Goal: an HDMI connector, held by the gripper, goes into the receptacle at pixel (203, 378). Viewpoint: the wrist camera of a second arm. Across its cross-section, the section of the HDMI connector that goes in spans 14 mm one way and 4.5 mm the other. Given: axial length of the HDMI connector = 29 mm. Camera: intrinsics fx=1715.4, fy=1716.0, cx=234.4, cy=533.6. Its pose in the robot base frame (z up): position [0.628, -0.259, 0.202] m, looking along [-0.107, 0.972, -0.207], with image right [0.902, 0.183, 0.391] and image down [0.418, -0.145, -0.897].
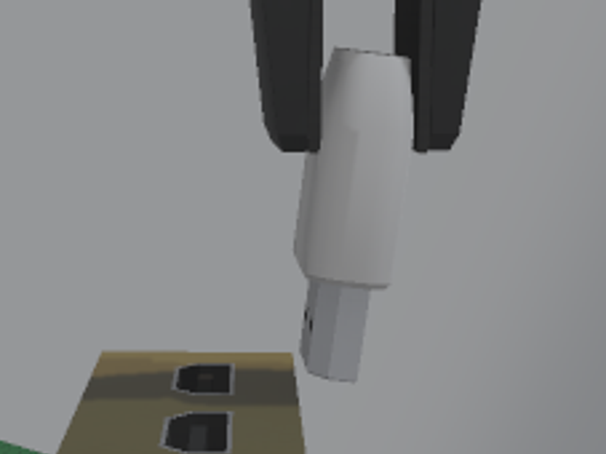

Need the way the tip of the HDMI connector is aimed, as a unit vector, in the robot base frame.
[0.25, 0.12, -0.96]
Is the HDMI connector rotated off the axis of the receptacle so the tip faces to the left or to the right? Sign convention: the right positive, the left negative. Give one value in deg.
-7.0
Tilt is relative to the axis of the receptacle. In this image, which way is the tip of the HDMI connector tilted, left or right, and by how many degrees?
Left, 7.0 degrees
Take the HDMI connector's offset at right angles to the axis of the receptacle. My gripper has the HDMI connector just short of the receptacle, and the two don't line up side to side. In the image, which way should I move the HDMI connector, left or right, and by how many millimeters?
Left, 12 mm
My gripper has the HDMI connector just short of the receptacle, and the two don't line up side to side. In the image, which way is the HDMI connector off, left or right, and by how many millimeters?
Right, 12 mm
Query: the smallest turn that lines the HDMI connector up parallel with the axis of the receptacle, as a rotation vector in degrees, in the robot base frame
[1, -7, -1]
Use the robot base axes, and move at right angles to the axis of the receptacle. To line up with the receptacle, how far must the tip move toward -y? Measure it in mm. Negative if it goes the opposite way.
0
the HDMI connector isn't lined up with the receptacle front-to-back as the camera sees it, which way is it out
forward, toward the camera
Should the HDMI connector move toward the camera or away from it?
away
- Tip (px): (325, 365)
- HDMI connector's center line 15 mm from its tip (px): (348, 207)
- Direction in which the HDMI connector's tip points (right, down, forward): [-0.12, 0.95, 0.29]
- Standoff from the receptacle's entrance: 2 mm
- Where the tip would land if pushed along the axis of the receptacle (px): (325, 383)
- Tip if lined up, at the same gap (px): (203, 361)
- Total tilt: 7.0 degrees
